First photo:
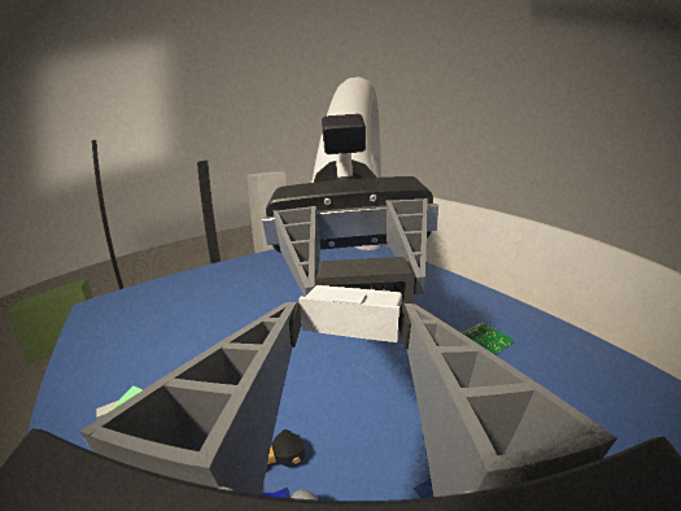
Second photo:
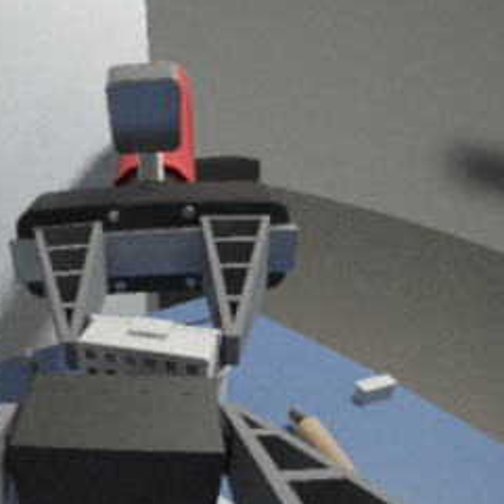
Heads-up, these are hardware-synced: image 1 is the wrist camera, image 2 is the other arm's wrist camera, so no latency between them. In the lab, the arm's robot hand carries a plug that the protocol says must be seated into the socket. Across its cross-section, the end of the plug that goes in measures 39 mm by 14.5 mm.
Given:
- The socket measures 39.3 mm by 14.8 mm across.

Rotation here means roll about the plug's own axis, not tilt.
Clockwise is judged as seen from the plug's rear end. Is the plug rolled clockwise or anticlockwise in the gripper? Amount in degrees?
anticlockwise, 2 deg
